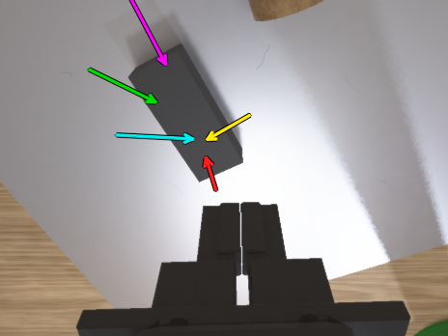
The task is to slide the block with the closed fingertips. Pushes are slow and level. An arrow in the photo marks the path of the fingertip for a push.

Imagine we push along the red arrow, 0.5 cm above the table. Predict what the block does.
It slides along with almost no turn.
